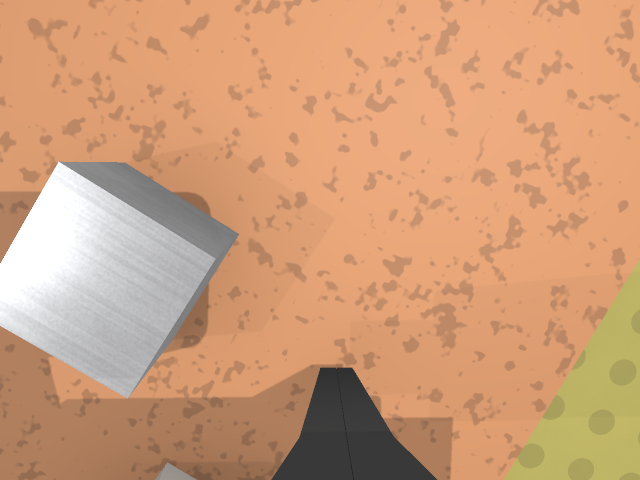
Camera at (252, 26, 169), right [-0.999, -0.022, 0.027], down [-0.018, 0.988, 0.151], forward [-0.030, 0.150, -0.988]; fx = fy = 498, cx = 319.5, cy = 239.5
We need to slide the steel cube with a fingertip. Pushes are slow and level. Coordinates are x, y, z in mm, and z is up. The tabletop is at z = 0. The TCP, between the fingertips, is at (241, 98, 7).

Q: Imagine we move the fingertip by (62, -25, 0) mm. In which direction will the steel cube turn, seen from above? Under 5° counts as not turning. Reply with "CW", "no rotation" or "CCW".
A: CW
